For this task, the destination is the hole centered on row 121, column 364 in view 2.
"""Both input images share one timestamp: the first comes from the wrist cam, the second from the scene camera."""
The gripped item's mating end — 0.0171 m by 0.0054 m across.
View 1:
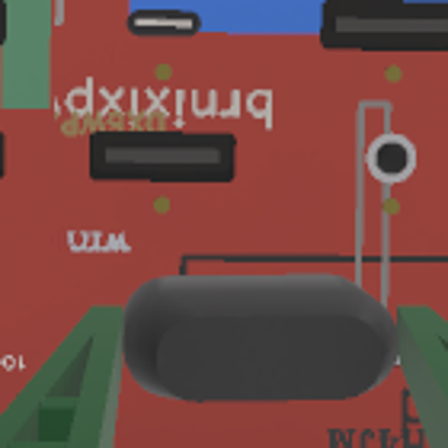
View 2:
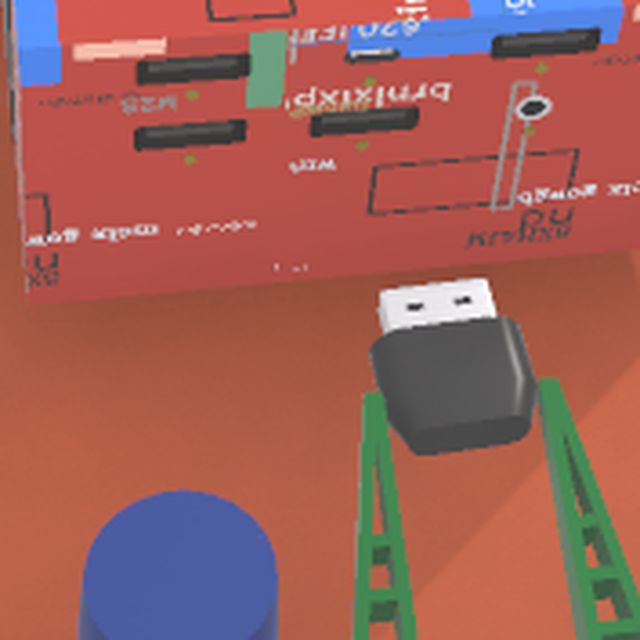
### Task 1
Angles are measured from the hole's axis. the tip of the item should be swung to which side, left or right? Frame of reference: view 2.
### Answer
right

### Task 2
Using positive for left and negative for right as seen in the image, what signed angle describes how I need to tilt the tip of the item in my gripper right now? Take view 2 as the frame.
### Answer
-3°

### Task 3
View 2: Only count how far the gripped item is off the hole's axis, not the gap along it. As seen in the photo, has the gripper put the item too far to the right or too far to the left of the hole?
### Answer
It has put it too far to the right.

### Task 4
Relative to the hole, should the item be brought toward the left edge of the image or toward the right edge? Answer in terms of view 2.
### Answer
It should be brought toward the left edge.

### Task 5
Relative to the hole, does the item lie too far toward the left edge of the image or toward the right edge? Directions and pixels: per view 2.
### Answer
It lies too far toward the right edge.

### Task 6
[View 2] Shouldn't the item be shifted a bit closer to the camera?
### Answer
Yes

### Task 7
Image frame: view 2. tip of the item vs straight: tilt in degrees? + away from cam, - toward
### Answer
+5°

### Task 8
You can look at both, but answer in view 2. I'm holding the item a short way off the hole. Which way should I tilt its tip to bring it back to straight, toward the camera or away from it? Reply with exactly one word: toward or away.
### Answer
toward
